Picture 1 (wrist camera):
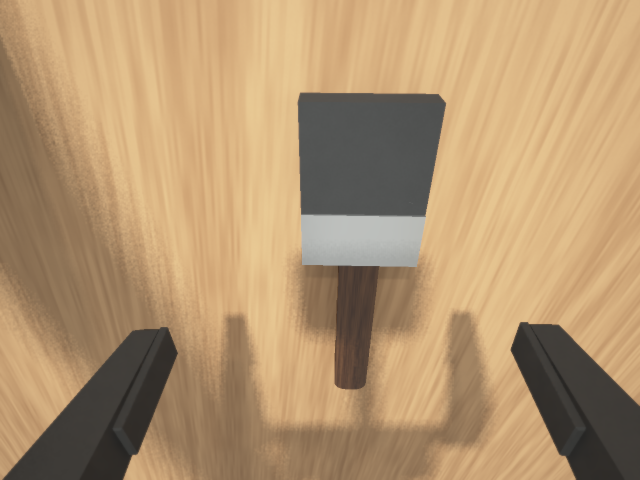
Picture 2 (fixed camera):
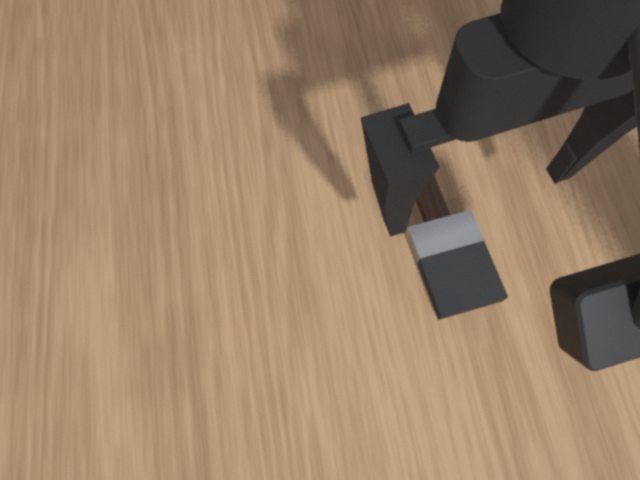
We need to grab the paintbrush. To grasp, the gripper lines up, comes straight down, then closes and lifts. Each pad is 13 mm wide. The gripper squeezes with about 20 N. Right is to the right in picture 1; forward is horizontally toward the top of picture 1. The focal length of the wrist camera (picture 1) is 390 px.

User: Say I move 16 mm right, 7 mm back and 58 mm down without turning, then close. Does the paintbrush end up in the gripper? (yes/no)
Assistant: yes

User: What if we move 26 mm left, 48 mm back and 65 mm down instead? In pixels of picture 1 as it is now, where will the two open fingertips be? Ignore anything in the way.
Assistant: (184, 302) and (387, 299)
